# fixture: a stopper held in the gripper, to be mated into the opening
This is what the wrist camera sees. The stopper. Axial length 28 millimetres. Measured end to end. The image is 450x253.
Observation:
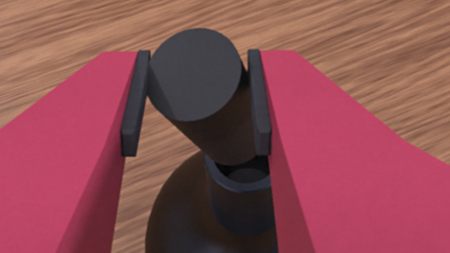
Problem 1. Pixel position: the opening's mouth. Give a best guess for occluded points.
(246, 150)
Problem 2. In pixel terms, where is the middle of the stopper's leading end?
(233, 128)
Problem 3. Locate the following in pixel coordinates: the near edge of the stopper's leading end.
(235, 164)
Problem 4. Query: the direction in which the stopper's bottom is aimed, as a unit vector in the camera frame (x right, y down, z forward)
[0.24, 0.52, 0.82]
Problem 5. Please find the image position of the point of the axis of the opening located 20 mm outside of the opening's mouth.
(244, 108)
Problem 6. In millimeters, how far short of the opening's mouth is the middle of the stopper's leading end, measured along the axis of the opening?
23 mm
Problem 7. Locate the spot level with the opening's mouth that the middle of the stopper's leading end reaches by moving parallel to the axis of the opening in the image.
(236, 175)
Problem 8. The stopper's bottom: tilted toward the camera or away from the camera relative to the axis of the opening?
Away
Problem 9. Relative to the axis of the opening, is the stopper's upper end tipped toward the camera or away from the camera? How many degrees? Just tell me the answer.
7° toward
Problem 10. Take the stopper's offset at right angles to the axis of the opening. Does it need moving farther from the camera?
Yes.
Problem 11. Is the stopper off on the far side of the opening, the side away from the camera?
No
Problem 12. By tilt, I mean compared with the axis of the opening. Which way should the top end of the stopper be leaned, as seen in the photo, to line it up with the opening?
Right
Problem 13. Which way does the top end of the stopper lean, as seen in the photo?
Left
